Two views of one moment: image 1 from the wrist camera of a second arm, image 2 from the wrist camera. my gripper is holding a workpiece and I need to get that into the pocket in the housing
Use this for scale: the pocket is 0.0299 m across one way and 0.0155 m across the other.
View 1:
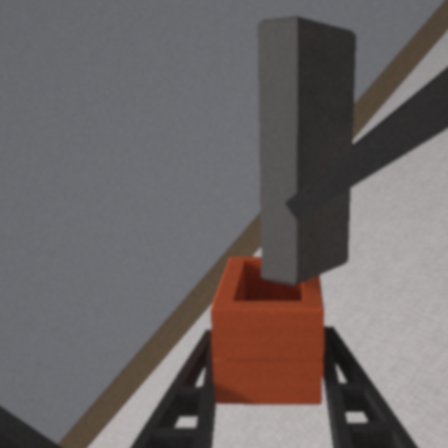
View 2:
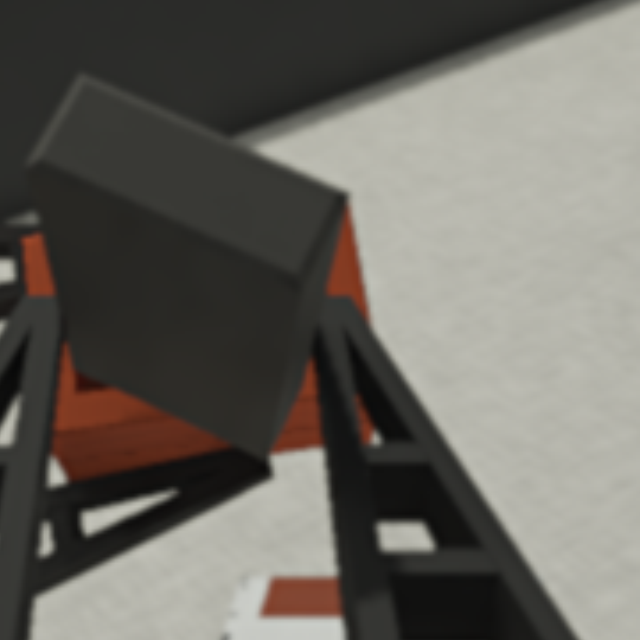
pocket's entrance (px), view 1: [270, 279]
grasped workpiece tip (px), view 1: [307, 272]
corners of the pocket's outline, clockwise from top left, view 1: [244, 260], [302, 261], [303, 301], [232, 301]
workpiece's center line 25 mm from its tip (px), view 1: [308, 163]
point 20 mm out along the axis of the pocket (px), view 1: [270, 196]
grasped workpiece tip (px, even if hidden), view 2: [187, 380]
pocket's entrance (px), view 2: [199, 311]
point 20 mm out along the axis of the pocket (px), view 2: [189, 245]
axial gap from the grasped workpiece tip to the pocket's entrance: 2.5 mm
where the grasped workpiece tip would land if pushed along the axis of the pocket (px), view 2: [188, 386]
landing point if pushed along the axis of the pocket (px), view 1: [307, 282]
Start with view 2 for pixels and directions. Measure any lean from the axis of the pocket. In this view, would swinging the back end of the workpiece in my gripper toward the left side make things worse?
No
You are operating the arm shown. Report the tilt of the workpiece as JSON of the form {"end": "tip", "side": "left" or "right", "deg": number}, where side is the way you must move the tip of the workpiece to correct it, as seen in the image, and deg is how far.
{"end": "tip", "side": "right", "deg": 3}
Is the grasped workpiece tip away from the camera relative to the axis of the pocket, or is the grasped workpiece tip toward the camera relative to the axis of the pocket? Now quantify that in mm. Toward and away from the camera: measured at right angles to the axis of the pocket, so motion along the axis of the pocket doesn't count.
8.6 mm toward
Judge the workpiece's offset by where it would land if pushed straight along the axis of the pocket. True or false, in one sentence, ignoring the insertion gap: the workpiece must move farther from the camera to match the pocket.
True, it must move farther from the camera.
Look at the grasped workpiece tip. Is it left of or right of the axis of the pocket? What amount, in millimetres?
2.5 mm left
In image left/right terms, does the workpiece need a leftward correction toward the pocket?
No
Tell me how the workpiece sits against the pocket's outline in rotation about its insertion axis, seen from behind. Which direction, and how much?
Clockwise, 33 degrees
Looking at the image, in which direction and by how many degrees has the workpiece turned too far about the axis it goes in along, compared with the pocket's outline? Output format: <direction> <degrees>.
clockwise 33
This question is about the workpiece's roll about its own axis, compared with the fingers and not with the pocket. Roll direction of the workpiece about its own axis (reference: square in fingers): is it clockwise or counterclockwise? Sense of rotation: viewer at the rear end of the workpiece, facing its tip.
clockwise
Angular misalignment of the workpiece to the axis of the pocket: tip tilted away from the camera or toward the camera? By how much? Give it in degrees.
0°
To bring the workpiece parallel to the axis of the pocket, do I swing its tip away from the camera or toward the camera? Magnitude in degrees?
0°
